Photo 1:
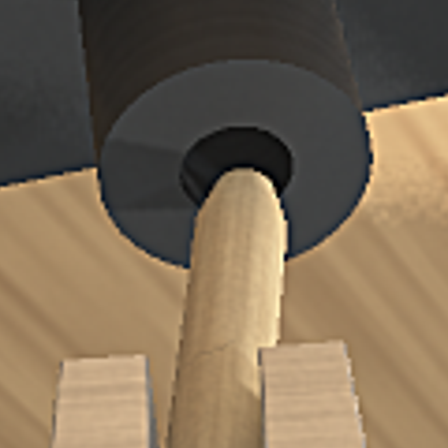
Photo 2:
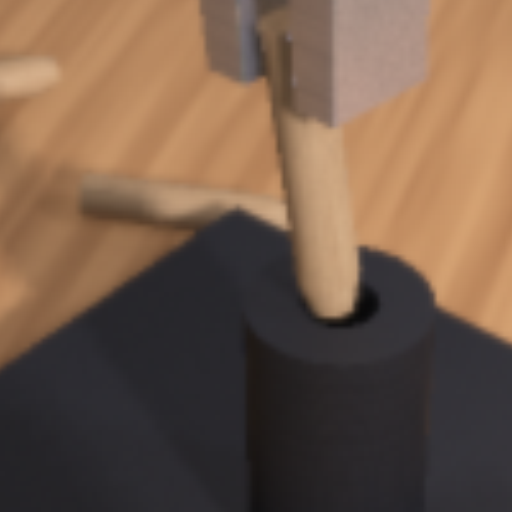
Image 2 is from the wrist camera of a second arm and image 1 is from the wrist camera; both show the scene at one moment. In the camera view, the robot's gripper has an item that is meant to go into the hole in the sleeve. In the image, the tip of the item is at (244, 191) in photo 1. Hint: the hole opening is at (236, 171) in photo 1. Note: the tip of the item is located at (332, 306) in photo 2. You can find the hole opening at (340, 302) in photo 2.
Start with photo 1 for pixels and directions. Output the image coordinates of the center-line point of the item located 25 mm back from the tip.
(221, 405)
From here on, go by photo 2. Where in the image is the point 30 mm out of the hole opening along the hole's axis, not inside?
(344, 90)
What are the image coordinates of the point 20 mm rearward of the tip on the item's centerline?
(311, 157)
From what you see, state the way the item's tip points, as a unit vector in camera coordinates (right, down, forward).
[0.09, 0.82, 0.56]
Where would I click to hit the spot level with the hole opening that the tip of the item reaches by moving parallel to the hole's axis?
(332, 310)
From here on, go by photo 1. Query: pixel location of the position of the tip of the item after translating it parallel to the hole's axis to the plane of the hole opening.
(244, 186)
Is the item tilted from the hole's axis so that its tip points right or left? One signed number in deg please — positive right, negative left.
11.1
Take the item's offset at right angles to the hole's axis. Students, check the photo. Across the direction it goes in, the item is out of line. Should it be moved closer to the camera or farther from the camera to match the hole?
Closer
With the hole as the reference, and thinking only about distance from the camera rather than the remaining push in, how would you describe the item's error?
Further from the camera than the target
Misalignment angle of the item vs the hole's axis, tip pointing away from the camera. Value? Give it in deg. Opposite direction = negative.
1.4
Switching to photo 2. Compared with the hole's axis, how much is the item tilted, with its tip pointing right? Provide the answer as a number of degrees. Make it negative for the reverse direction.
7.6
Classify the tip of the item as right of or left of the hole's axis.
left
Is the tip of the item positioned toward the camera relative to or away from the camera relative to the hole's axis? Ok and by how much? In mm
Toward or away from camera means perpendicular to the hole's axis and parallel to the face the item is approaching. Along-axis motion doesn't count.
toward, 1.7 mm
